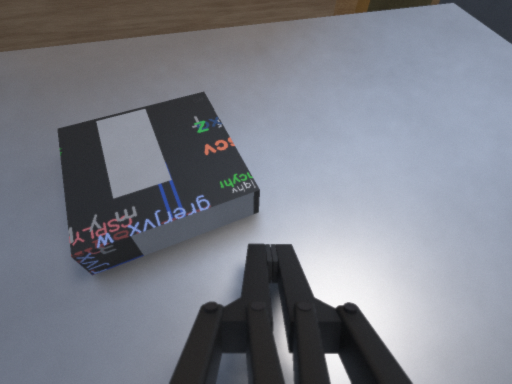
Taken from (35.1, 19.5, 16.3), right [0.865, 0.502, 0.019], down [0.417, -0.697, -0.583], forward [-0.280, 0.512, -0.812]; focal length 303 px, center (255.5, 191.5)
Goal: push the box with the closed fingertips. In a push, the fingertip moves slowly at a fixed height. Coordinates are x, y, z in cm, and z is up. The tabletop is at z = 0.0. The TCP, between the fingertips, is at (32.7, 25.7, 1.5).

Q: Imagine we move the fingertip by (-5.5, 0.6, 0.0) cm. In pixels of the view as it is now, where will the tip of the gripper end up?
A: (192, 200)

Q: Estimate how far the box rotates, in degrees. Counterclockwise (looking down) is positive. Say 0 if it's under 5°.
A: 0

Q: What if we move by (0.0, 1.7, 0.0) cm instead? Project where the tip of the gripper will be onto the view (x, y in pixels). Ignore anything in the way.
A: (284, 229)

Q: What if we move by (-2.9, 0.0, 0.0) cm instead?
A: (224, 229)
